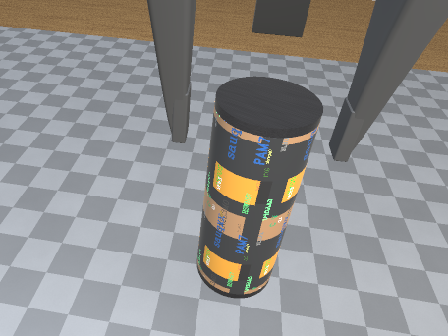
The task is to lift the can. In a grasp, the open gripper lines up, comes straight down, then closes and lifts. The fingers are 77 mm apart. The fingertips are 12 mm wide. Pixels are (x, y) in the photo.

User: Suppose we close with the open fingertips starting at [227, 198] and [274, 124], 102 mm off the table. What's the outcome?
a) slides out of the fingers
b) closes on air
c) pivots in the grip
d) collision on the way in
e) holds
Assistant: e
